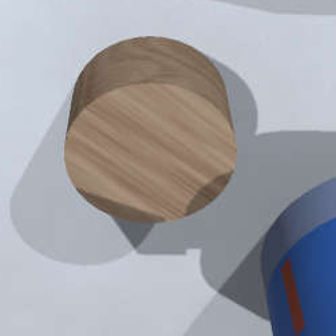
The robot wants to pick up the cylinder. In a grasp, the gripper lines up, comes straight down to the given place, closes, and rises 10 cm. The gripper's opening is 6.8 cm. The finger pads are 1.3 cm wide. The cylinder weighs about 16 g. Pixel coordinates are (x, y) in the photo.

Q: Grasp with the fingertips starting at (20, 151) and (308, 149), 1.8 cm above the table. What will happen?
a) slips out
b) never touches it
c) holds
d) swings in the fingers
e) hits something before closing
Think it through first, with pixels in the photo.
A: Way in: clear.
The fingers overlap it by 0.4 cm from their tips.
Width at the pads: 3.9 cm
Once gripped, the pads press on it head-on.
Weight: about 16 g
Center of mass: (149, 132), 0.0 cm horizontally from the middle of where it's gripped
The pads can hold that.
Answer: c
